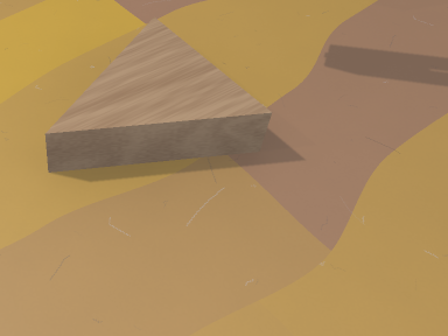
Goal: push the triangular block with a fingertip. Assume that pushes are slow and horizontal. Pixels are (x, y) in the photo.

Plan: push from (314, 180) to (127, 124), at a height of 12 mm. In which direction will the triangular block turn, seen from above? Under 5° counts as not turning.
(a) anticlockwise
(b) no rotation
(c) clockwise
c
